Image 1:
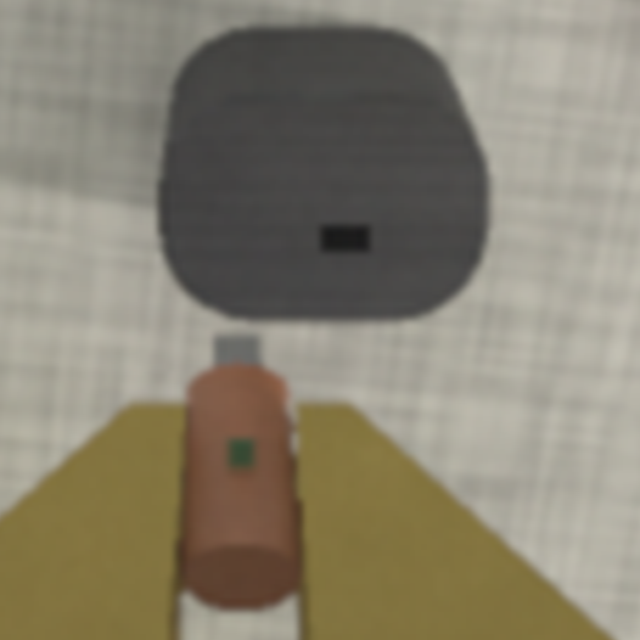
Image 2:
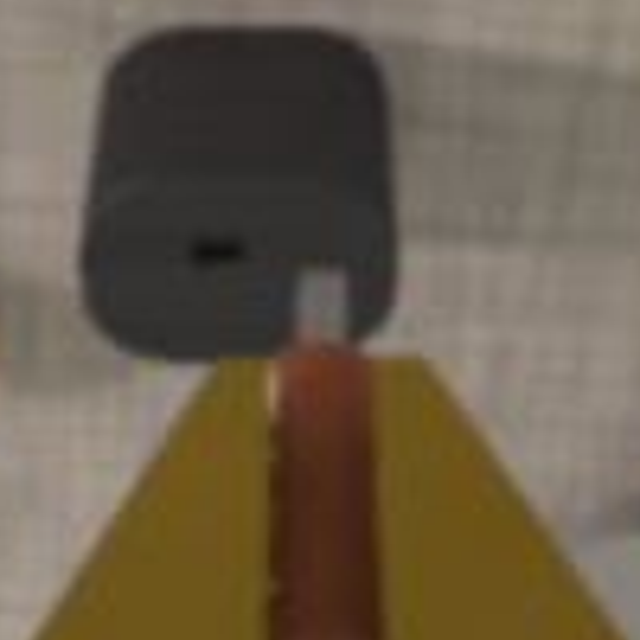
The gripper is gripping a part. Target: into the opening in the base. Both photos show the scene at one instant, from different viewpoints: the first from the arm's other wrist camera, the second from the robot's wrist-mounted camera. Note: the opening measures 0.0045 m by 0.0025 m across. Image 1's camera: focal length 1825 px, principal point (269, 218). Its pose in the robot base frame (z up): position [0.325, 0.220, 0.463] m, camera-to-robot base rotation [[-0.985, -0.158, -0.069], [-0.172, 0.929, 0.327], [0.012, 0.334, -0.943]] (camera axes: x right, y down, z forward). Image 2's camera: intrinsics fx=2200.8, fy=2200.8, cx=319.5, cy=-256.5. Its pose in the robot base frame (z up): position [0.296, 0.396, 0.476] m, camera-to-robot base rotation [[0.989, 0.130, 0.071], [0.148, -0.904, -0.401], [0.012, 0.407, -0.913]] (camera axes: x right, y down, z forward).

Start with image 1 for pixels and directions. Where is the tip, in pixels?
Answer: (237, 343)
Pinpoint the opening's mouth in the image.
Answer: (345, 237)
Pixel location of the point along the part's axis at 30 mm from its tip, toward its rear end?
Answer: (240, 507)
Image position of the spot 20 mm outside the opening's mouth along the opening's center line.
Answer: (358, 326)
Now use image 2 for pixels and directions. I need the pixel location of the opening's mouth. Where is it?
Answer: (217, 252)
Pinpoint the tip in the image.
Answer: (322, 279)
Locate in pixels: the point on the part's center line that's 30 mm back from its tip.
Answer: (323, 549)
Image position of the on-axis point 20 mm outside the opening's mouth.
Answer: (209, 402)
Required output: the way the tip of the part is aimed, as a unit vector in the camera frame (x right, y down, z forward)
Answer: [0.00, -0.44, 0.90]
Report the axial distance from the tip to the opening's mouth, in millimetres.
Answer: 11.2 mm
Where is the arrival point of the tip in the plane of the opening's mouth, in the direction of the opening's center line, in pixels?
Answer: (321, 201)
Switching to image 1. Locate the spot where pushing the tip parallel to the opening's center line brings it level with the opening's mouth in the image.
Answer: (237, 293)
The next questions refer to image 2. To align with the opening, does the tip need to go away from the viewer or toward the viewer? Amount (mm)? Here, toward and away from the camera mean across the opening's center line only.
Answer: away, 5.7 mm
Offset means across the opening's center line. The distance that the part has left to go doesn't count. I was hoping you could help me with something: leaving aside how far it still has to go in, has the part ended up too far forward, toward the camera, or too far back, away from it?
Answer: forward
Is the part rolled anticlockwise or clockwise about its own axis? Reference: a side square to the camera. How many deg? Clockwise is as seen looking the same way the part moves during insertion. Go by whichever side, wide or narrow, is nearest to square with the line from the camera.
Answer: Unclear from this view: probably between 14° clockwise and 28° anticlockwise. I'd look again from closer, or from another side.
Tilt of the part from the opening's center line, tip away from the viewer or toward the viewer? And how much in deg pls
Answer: toward, 2°
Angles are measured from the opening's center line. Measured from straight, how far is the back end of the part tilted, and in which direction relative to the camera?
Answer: 2°, away from the camera
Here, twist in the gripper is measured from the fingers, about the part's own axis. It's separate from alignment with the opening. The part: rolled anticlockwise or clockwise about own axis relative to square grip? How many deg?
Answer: Hard to tell from this view: somewhere between 14° clockwise and 17° anticlockwise. A closer look or another angle would help.
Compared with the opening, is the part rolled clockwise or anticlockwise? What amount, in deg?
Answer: Can't tell exactly from this view: somewhere between 18° clockwise and 14° anticlockwise. I'd look again from closer, or from another side.
